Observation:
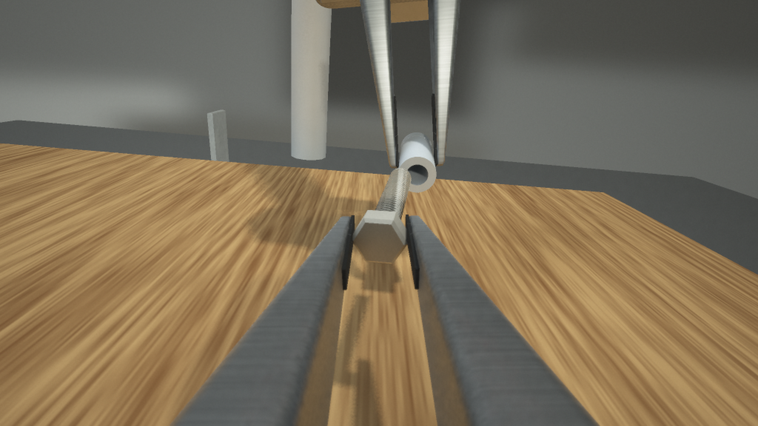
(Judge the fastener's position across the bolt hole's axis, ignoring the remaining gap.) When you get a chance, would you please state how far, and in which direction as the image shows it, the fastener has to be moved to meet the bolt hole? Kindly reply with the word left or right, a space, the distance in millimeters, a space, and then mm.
right 8.9 mm

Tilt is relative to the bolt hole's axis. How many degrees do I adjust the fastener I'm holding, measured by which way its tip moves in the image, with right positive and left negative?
-5°

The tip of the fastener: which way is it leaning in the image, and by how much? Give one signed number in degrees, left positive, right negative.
-5°

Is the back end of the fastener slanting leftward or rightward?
It slants leftward.
